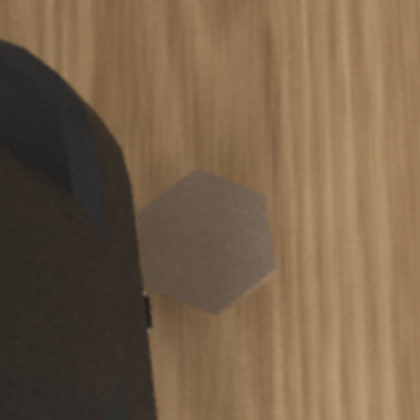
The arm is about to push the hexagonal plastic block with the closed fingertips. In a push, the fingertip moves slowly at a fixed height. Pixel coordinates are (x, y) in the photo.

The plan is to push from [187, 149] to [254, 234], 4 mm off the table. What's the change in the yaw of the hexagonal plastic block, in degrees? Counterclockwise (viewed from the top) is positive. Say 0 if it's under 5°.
-52
